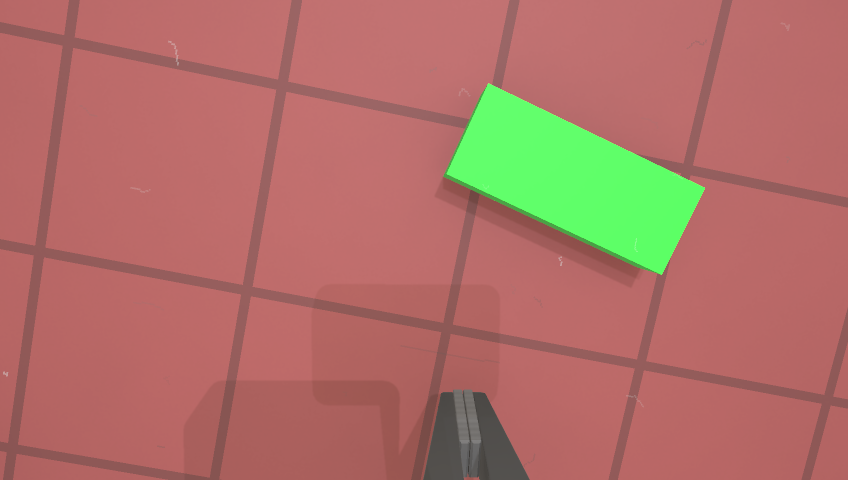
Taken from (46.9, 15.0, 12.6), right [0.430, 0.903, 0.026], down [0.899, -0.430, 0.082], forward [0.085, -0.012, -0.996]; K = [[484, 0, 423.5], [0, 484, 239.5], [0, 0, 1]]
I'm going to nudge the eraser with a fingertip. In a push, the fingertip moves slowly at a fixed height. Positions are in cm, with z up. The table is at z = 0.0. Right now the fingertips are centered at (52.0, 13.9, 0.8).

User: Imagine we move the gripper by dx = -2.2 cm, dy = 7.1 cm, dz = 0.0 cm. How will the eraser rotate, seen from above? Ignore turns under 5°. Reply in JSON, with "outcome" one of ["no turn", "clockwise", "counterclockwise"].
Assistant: {"outcome": "counterclockwise"}

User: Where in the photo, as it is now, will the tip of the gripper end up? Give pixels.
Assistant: (684, 204)

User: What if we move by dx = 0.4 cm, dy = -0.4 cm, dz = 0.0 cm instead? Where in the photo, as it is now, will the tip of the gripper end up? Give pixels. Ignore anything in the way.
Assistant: (452, 424)
